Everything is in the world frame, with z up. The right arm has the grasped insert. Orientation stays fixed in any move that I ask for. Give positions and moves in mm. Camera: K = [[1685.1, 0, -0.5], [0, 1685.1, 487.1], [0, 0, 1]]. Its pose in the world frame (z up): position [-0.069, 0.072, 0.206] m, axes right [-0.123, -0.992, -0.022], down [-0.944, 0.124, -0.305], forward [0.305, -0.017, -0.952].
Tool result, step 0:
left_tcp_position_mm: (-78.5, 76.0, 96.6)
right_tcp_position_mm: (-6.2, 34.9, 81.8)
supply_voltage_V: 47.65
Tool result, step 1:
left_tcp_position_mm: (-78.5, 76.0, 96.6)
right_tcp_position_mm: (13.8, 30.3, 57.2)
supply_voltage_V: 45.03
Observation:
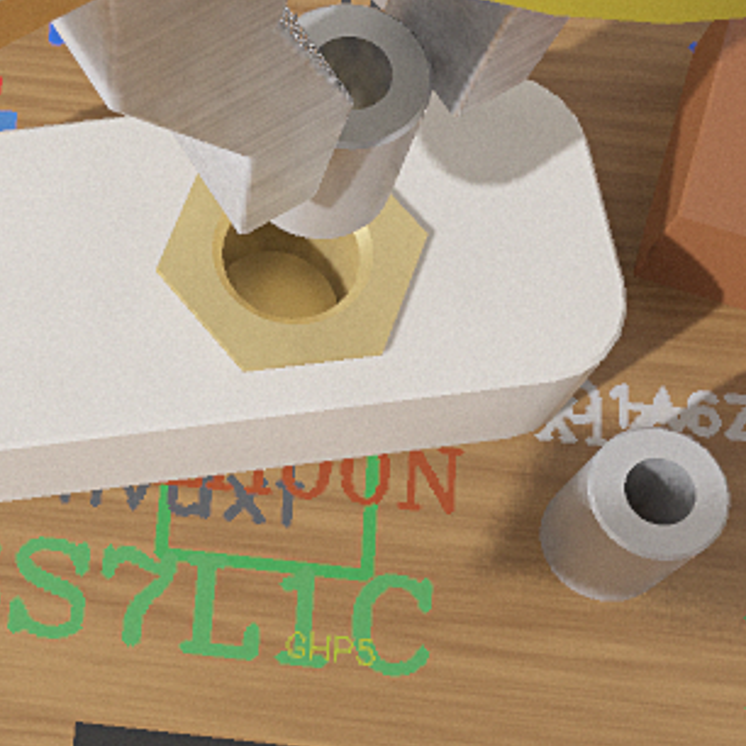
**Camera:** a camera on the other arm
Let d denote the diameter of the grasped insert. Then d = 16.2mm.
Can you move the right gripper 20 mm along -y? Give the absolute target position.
(13.8, 10.3, 57.2)
